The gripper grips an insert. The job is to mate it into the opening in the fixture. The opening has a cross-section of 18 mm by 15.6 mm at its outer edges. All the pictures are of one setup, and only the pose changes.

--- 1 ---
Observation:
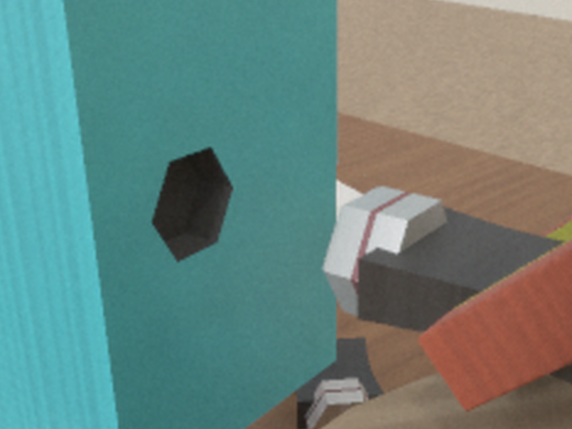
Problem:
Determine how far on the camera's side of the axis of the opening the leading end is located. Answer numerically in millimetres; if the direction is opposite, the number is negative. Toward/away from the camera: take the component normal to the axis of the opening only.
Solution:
0.0
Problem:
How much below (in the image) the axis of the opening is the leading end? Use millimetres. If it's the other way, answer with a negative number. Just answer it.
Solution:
0.0
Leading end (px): [358, 247]
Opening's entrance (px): [194, 204]
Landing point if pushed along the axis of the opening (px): [194, 204]

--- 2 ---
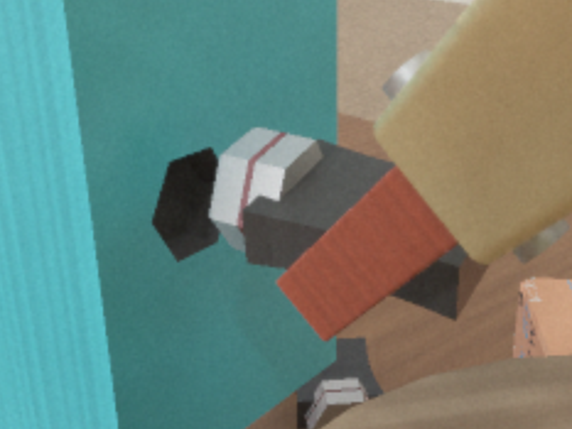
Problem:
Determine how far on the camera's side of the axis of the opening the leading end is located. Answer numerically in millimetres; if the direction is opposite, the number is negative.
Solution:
2.0
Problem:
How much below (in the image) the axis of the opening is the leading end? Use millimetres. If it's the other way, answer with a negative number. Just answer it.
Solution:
-4.1
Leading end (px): [241, 187]
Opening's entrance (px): [194, 204]
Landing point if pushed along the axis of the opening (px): [192, 175]

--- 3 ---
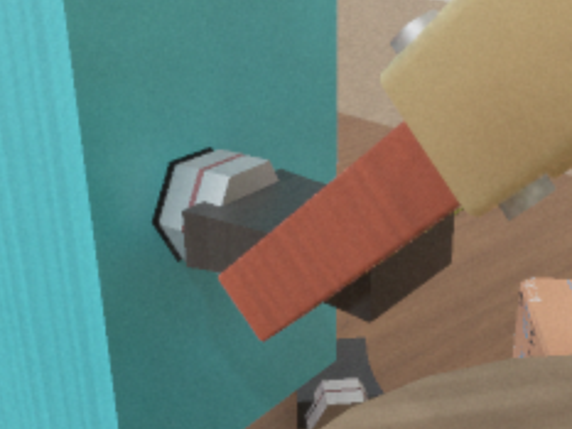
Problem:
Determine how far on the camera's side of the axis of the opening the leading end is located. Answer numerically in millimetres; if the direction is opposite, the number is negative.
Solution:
0.1
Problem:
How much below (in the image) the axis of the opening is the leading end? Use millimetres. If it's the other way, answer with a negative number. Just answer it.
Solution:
0.0
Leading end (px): [199, 205]
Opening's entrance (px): [194, 204]
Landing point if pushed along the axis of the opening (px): [194, 204]

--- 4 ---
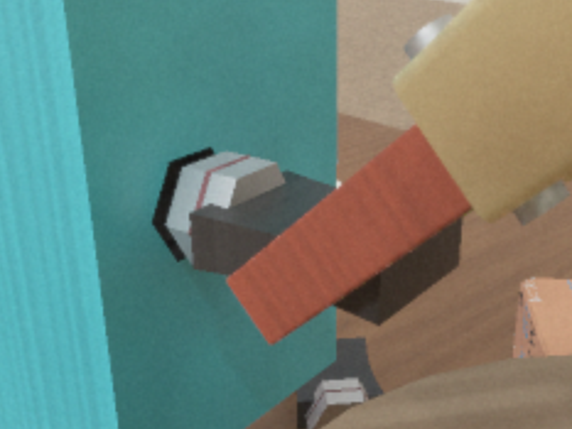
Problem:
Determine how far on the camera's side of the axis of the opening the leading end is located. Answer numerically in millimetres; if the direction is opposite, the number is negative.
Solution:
0.0
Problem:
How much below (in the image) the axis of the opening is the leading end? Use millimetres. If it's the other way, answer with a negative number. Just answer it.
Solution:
0.0
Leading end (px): [205, 207]
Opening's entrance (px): [194, 204]
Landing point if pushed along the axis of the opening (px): [194, 204]

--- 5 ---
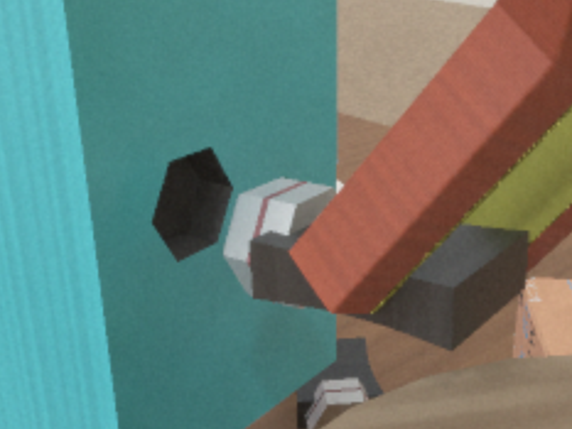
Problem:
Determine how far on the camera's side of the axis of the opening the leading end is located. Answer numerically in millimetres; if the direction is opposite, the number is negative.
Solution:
-1.1
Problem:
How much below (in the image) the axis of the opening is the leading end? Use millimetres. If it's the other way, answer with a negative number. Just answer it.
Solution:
1.9
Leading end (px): [260, 235]
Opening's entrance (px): [194, 204]
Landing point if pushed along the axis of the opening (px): [196, 217]

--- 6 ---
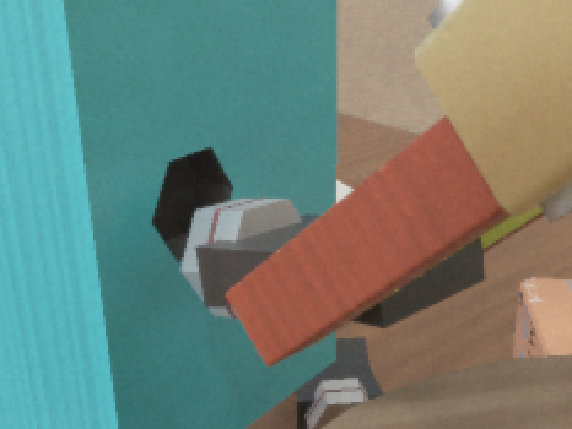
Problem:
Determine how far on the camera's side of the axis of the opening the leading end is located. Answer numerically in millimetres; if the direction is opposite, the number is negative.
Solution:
0.7
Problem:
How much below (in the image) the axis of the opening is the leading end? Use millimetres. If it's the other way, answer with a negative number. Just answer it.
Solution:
6.1
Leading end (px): [225, 255]
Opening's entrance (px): [194, 204]
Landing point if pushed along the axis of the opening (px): [180, 242]

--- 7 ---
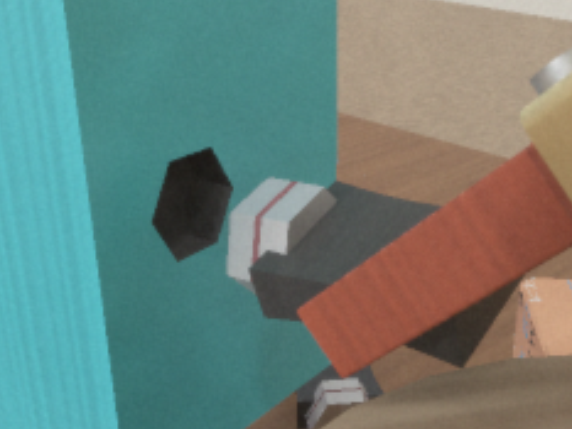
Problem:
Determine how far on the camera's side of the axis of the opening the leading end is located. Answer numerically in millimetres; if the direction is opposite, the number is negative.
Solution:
-0.3
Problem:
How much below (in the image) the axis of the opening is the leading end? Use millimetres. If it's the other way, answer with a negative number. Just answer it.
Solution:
2.2
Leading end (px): [261, 238]
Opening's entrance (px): [194, 204]
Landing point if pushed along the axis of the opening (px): [191, 219]

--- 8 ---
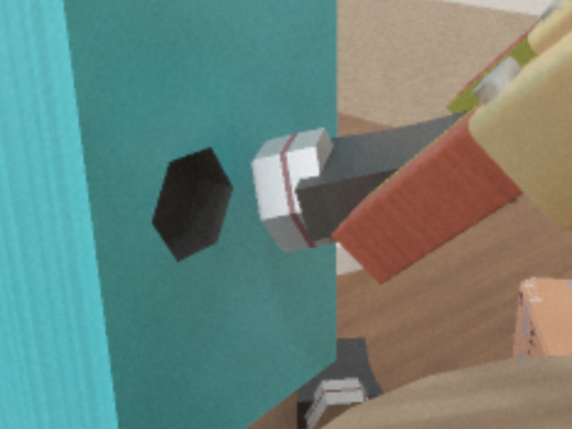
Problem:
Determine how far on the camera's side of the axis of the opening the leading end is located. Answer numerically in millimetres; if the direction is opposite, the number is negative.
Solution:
-8.7
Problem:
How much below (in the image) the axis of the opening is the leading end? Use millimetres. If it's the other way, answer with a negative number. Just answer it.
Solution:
-4.0
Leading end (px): [272, 197]
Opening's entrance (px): [194, 204]
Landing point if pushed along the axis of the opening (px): [235, 187]
